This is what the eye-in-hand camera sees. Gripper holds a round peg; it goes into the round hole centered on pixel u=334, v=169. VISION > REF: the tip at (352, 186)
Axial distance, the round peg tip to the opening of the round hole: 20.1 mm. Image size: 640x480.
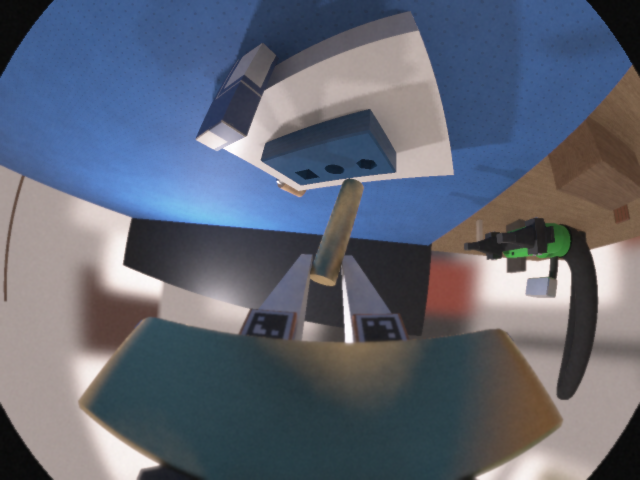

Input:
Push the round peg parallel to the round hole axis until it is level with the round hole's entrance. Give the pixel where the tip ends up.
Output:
(355, 162)

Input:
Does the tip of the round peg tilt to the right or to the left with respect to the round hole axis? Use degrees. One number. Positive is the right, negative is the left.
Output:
10

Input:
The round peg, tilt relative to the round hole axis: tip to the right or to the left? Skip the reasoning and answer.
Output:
right

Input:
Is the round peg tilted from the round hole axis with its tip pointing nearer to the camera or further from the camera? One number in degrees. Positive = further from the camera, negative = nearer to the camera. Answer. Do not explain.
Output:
17

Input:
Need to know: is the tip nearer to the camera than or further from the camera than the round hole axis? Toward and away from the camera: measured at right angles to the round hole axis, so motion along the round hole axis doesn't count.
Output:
nearer

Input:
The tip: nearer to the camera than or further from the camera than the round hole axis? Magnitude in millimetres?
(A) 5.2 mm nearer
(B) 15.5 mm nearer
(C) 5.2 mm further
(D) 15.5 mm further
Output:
B

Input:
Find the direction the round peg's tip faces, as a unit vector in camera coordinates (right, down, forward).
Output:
[0.31, -0.85, 0.43]

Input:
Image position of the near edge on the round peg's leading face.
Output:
(354, 179)

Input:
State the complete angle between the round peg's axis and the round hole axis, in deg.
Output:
20
